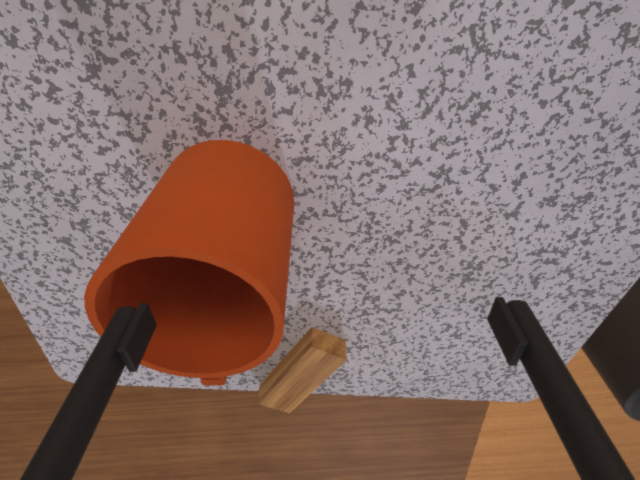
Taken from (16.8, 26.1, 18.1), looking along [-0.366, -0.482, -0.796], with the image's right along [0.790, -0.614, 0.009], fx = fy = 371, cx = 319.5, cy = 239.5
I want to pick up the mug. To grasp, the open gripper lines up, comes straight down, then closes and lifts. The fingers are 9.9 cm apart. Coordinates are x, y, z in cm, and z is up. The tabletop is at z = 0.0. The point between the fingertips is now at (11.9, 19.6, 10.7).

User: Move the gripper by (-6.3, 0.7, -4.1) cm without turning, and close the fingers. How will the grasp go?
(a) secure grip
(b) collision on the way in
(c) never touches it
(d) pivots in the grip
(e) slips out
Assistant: a

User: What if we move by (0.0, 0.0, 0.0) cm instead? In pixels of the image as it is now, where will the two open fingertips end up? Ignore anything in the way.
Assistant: (154, 313) and (490, 308)

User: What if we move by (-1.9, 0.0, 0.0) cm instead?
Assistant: (114, 339) and (430, 334)

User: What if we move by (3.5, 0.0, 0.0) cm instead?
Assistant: (237, 256) and (619, 250)

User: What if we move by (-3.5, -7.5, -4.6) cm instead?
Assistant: (260, 351) and (449, 347)

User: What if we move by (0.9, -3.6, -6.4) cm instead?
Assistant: (276, 240) and (488, 237)

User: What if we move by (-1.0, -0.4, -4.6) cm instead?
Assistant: (185, 243) and (428, 239)
